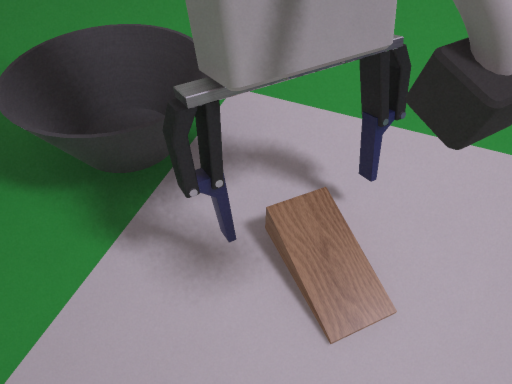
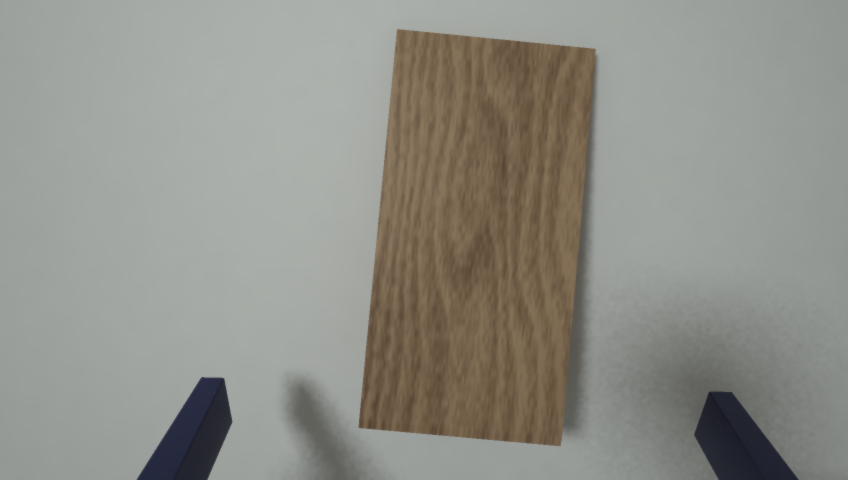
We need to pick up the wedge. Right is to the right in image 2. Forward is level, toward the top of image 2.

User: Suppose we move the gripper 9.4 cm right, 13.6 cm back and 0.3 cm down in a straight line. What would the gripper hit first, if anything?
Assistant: The bowl
